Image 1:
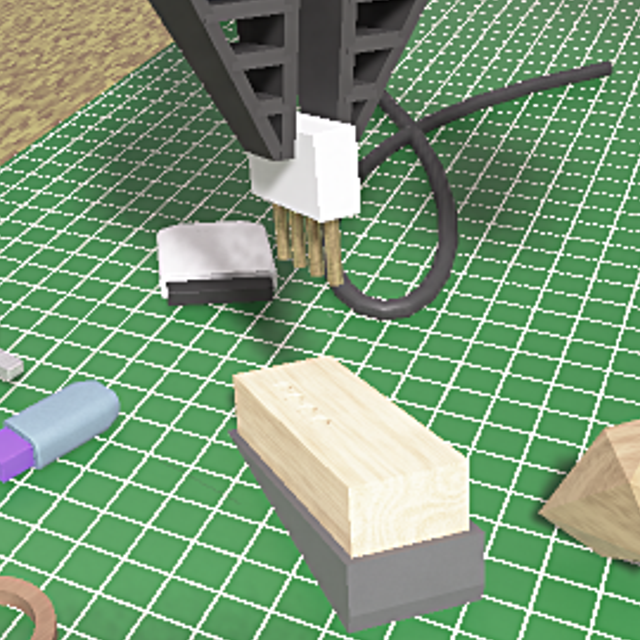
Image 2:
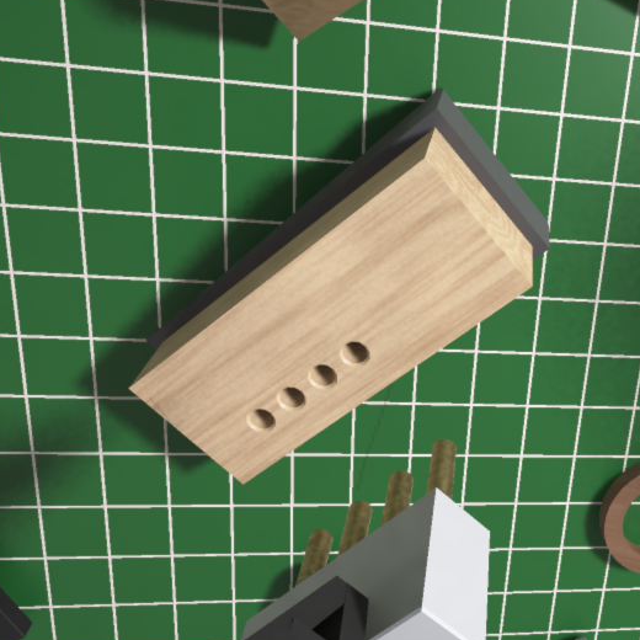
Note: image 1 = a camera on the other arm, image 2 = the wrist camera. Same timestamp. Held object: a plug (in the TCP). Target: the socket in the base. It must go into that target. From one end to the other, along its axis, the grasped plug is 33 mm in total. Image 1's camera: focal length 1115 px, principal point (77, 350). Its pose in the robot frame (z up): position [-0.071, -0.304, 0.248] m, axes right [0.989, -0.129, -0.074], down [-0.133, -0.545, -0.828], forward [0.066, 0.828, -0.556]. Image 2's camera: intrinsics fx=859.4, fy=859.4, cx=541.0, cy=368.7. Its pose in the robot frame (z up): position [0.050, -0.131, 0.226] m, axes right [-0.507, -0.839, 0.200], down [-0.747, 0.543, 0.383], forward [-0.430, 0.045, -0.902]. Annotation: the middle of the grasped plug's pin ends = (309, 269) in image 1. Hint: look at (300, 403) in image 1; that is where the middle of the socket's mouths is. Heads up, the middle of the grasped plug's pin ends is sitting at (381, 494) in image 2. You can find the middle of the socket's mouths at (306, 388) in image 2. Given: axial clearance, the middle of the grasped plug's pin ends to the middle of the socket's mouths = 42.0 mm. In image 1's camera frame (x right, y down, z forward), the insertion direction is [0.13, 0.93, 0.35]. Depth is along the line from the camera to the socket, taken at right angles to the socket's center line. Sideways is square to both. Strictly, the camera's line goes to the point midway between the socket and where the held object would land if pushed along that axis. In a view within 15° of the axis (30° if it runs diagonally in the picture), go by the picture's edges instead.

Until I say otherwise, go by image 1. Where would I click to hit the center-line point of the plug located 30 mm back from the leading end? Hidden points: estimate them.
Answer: (297, 134)
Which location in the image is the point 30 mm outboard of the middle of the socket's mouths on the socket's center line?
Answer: (293, 290)
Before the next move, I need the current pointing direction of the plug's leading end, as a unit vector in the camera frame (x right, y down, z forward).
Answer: [0.15, 0.92, 0.35]
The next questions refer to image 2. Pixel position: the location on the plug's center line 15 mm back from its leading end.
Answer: (364, 575)
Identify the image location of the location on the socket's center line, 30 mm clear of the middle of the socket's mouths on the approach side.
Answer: (263, 492)
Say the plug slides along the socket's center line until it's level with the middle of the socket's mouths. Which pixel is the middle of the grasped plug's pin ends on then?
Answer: (416, 342)
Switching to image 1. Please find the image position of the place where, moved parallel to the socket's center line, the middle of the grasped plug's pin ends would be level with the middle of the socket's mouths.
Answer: (319, 441)
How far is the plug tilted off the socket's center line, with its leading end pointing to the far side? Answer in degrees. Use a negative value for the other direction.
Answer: 0
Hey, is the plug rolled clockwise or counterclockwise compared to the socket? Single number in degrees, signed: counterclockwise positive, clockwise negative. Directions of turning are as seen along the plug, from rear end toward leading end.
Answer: 4
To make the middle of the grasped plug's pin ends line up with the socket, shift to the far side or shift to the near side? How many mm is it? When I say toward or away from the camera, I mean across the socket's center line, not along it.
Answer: Far side, 22.5 mm
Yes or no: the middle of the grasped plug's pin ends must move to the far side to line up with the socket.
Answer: Yes
